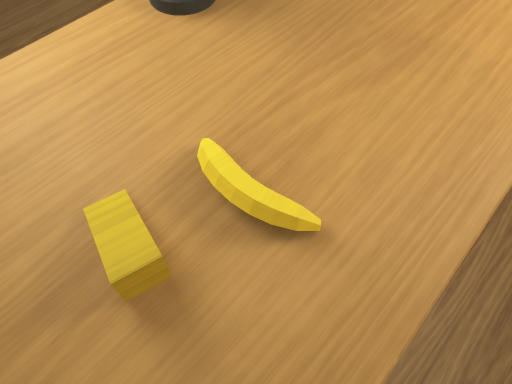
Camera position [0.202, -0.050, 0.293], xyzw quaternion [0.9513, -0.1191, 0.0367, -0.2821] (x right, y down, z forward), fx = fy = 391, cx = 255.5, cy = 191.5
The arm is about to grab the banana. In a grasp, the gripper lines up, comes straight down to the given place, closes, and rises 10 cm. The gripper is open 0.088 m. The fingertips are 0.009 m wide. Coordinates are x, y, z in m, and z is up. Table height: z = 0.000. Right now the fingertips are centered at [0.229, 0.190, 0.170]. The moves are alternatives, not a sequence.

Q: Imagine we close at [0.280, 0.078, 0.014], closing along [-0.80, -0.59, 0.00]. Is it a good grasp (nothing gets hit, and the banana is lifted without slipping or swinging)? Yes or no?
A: No

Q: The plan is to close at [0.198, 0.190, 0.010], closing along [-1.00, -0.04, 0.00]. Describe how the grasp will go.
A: It slips out of the fingers as they lift.

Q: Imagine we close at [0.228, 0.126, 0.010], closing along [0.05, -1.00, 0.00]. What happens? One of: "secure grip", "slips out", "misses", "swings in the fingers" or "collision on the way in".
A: collision on the way in

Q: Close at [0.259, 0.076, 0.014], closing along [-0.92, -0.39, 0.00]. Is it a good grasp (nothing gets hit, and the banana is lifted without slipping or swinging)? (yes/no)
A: no

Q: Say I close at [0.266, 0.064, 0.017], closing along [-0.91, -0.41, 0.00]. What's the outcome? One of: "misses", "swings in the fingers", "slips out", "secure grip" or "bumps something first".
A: misses

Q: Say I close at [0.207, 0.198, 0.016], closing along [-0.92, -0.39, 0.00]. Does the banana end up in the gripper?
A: No
